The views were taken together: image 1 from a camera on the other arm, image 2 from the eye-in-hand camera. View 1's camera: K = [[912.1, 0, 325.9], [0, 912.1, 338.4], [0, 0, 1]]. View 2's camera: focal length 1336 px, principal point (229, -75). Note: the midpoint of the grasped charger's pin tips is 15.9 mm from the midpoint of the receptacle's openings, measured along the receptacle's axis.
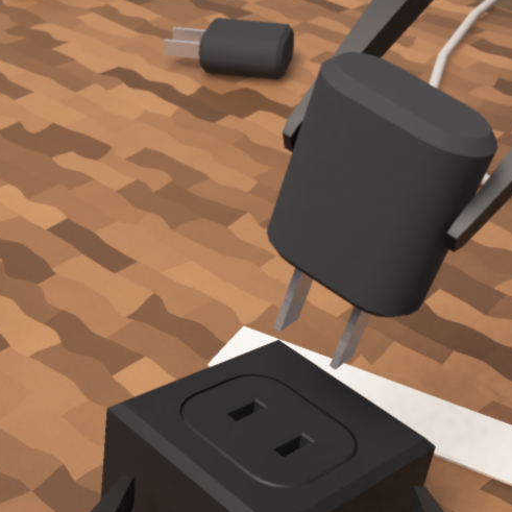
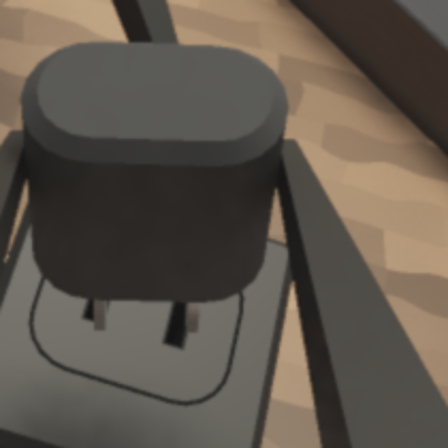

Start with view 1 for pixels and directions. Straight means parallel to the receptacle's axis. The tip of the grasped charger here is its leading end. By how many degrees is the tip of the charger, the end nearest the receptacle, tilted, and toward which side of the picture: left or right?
8° to the left
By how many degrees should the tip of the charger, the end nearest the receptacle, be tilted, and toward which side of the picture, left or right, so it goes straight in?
8° to the right
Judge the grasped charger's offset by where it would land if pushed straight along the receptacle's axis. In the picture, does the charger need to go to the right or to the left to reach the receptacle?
It needs to go to the left.
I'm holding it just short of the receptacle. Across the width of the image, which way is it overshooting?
To the right.
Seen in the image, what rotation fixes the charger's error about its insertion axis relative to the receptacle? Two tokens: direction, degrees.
clockwise 12
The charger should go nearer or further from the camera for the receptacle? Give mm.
Nearer, 6.3 mm.
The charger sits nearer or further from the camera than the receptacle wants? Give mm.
Further, 6.3 mm.
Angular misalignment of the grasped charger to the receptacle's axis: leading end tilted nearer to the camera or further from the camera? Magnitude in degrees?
Further, 7 degrees
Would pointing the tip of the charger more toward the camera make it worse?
No
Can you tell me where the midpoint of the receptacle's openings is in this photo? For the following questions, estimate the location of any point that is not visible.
(269, 426)
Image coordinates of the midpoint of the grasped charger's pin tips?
(312, 343)
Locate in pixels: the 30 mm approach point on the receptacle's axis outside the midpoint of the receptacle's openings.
(294, 287)
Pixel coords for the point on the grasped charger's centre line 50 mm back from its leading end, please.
(410, 99)
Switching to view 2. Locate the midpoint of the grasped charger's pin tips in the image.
(146, 311)
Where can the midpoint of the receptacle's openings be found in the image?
(139, 310)
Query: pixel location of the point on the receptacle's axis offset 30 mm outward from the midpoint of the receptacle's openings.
(181, 213)
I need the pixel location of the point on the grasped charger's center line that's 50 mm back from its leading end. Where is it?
(155, 96)
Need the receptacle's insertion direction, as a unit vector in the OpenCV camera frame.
[-0.24, 0.65, 0.72]
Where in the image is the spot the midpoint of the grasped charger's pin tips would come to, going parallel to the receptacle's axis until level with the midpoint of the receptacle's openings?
(125, 358)
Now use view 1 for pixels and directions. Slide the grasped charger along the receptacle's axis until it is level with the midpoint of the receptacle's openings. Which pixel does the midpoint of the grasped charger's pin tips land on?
(298, 412)
